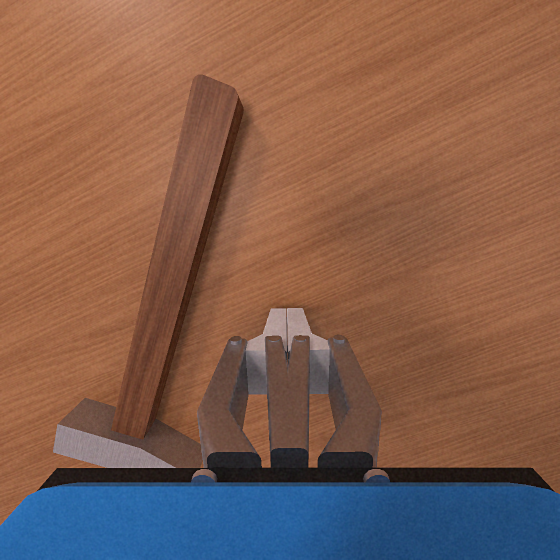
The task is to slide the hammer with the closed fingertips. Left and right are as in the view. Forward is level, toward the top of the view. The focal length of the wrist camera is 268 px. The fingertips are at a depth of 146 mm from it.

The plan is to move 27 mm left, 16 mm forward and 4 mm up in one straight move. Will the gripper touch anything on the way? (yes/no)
no
